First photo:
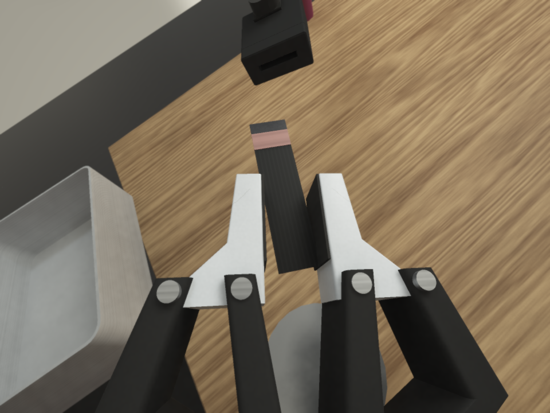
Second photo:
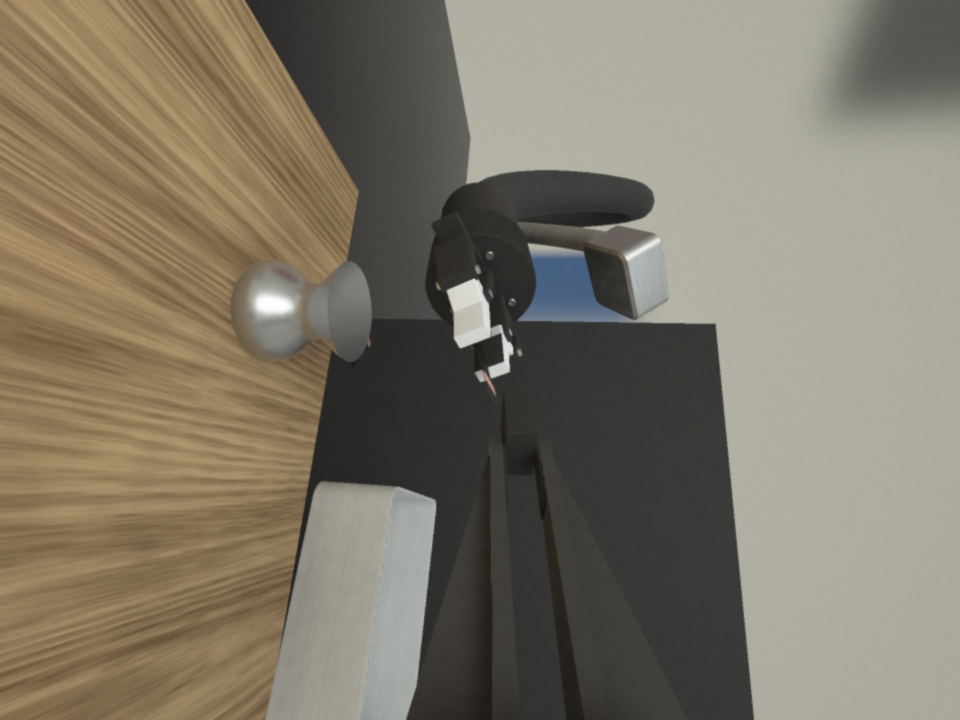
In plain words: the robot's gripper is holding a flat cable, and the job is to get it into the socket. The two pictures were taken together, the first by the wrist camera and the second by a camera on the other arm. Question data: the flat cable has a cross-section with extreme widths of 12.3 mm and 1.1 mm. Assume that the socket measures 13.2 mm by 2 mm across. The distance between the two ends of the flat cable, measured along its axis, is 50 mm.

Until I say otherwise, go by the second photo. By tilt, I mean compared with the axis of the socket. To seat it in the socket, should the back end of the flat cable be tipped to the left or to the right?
right
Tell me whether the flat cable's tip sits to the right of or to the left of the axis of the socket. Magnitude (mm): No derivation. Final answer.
9.3 mm left
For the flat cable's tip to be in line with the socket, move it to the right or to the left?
right
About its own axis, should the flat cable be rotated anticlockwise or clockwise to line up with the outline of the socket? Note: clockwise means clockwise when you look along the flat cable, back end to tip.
anticlockwise
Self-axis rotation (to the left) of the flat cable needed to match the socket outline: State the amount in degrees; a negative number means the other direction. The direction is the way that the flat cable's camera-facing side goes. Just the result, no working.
-23
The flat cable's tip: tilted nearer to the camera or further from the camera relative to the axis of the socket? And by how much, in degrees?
7 deg further
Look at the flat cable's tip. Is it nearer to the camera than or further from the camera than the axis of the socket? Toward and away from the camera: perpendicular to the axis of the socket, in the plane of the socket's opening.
further
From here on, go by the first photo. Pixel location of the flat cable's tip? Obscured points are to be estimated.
(267, 122)
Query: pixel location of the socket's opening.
(277, 62)
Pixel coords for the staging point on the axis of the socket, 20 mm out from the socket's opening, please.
(280, 106)
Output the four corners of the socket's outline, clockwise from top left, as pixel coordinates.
(258, 66), (295, 51), (297, 56), (260, 71)
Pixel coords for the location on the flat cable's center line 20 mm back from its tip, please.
(278, 174)
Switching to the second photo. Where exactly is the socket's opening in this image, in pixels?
(515, 408)
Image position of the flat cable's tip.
(492, 396)
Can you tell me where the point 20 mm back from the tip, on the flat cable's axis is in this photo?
(484, 364)
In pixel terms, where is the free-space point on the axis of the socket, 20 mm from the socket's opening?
(512, 376)
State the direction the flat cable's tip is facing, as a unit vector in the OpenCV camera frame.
[0.17, 0.67, -0.72]
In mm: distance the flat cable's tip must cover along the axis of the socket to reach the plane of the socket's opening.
15.9 mm
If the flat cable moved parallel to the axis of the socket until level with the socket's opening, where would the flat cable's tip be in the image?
(493, 422)
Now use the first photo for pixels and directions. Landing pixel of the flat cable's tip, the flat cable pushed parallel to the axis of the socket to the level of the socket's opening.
(266, 90)
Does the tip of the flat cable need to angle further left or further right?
Further right
